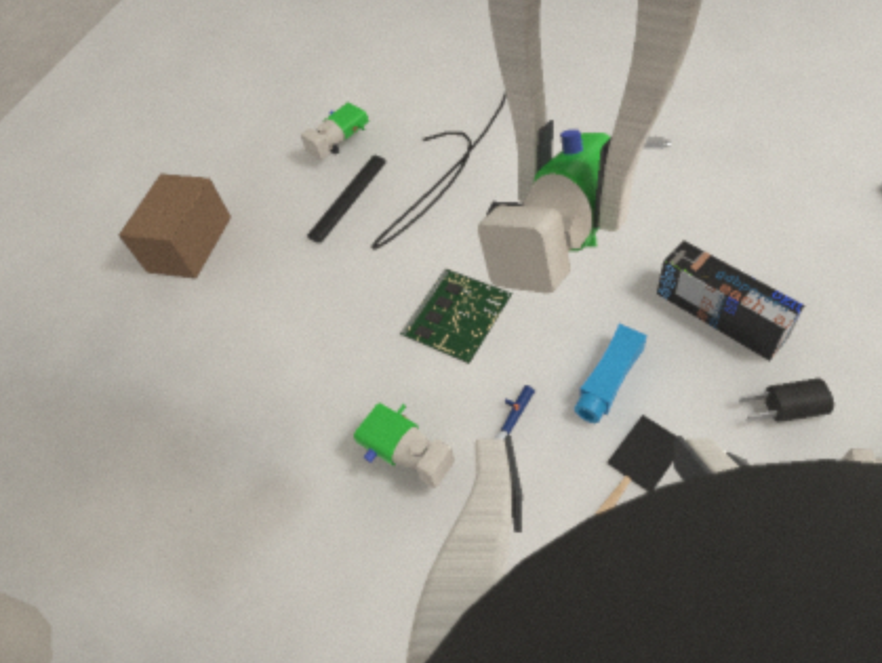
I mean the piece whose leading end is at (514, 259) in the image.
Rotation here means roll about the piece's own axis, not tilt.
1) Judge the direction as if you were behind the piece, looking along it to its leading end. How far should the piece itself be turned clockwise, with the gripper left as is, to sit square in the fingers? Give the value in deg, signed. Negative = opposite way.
-15
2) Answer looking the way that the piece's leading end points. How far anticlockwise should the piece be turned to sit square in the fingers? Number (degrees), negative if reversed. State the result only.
+15
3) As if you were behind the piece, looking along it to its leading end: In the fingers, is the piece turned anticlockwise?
no
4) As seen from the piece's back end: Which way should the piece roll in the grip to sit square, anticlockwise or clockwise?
anticlockwise
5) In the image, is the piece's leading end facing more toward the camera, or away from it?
toward
